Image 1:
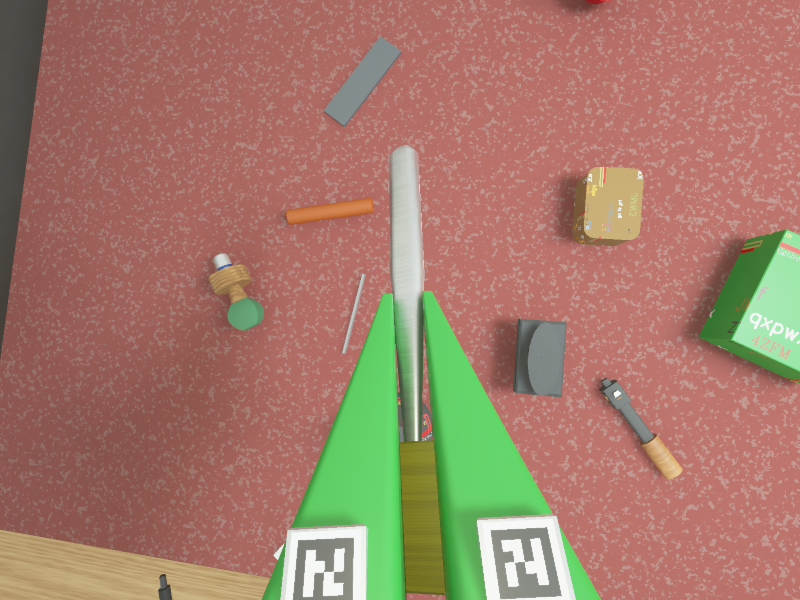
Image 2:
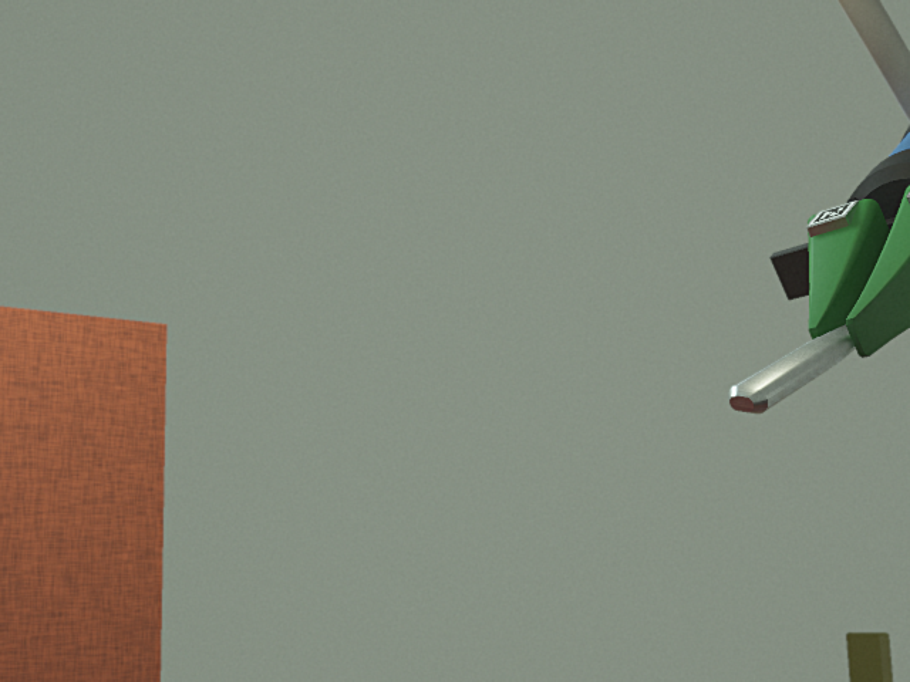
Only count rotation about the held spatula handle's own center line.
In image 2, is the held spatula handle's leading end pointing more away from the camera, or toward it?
toward
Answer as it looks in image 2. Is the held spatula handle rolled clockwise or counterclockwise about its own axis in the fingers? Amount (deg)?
20° clockwise
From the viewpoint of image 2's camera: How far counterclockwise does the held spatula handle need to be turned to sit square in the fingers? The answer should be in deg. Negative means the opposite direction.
20
